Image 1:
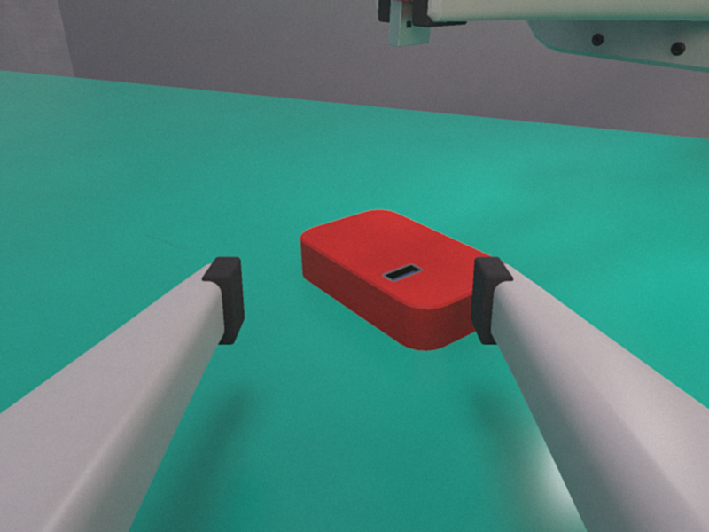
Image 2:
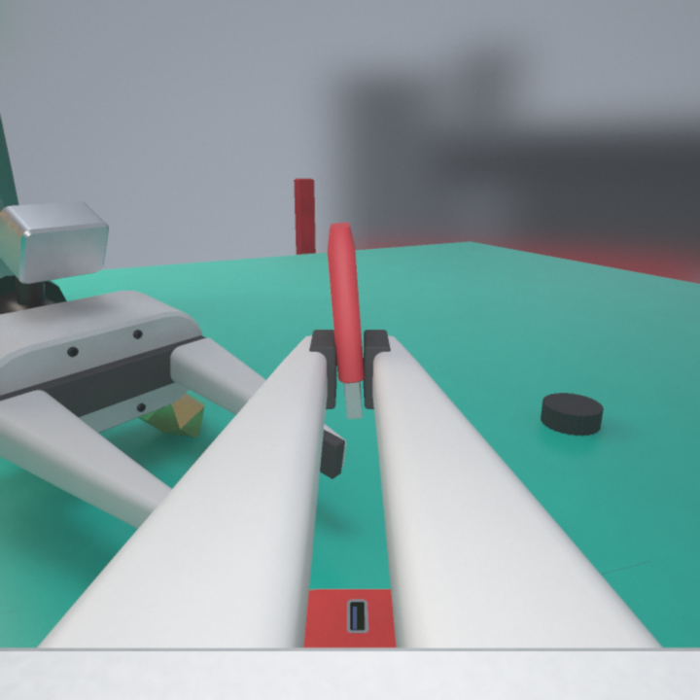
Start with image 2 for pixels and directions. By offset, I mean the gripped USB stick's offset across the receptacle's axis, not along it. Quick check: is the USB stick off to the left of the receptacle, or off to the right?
It's off to the left.
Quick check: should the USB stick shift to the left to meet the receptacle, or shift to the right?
It should shift to the right.
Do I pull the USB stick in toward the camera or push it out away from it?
Pull it in toward the camera, 1 mm.
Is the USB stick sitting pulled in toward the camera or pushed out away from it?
Pushed out away from the camera, 1 mm.
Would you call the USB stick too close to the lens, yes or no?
No
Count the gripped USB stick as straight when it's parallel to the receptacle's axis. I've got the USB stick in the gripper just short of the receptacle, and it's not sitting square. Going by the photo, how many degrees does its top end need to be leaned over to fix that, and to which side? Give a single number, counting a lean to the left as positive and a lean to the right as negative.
-4°
